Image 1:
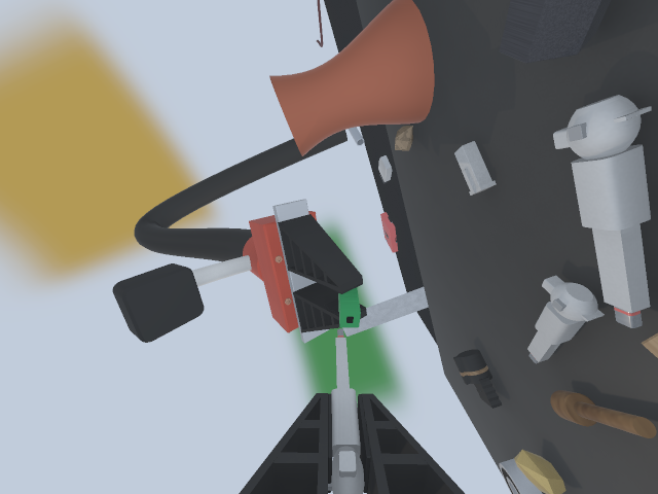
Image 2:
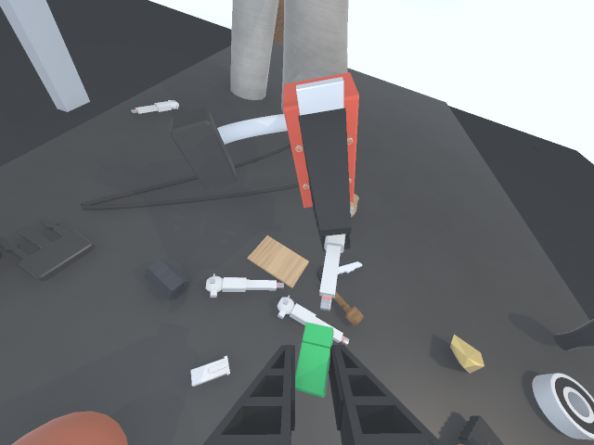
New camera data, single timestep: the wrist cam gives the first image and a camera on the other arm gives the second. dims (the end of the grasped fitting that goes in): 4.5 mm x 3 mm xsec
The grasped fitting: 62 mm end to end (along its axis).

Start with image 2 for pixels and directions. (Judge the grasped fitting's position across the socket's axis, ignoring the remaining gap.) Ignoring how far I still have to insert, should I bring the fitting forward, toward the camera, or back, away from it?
I should bring it back.
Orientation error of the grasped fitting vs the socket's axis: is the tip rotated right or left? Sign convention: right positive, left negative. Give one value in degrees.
1
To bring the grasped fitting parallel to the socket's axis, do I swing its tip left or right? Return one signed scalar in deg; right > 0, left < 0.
-1
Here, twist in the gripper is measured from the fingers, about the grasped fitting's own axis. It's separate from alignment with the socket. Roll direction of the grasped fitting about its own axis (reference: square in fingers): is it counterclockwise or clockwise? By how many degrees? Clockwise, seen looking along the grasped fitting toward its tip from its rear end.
Unclear from this view: somewhere between 8° clockwise and 21° counterclockwise. I'd look again from closer, or from another side.
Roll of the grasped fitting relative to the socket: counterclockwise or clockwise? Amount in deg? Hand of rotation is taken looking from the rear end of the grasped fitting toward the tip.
Hard to tell from this view: somewhere between 17° clockwise and 11° counterclockwise. I'd look again from closer, or from another side.
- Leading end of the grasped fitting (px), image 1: [340, 332]
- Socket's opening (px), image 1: [349, 319]
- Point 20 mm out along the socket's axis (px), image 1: [353, 353]
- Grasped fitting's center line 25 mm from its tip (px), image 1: [342, 379]
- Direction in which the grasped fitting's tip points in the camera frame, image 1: [0.00, -0.50, 0.86]
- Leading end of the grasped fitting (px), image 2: [325, 309]
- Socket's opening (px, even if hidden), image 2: [320, 327]
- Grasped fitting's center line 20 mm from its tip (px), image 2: [331, 268]
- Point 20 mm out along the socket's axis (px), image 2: [327, 284]
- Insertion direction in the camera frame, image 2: [-0.23, 0.79, -0.56]
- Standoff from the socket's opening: 7 mm
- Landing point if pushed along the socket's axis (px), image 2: [322, 325]
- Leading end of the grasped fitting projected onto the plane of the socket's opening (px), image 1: [339, 321]
